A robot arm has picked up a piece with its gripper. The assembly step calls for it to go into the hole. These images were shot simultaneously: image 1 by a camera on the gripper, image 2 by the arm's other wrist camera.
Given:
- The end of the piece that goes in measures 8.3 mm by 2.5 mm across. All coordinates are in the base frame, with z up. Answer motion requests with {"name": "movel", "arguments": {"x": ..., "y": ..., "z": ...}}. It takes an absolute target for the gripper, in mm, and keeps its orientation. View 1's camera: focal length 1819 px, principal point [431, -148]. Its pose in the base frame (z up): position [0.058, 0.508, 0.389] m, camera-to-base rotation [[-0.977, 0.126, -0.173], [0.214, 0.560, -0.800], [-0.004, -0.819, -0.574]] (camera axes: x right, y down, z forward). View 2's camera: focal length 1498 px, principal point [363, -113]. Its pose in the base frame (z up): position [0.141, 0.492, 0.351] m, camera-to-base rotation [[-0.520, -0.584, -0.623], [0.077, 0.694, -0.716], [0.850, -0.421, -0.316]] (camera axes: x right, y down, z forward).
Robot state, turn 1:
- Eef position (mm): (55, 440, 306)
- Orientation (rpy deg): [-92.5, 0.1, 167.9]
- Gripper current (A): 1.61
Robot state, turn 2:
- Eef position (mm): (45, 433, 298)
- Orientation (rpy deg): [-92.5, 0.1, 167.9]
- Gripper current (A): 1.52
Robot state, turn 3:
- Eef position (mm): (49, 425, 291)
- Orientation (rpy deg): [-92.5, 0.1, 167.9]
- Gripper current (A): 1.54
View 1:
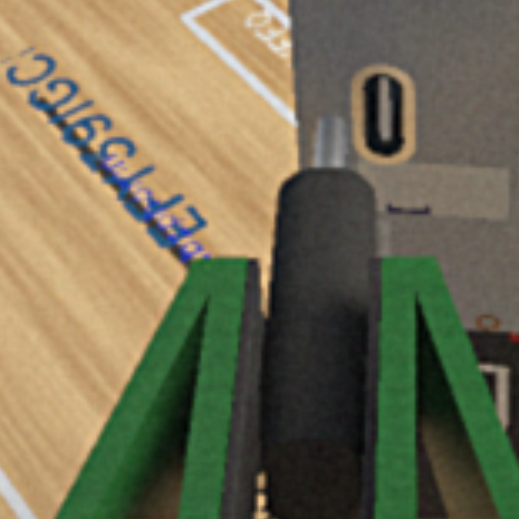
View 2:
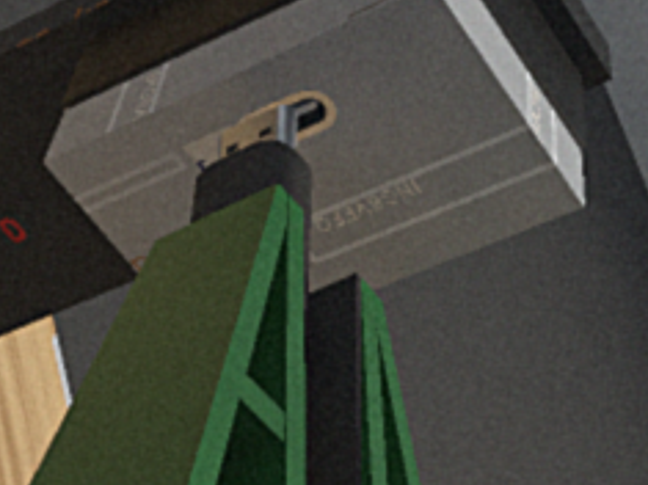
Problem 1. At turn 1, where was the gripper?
(55, 440, 306)
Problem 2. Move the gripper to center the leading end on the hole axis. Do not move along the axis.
{"name": "movel", "arguments": {"x": 46, "y": 426, "z": 291}}
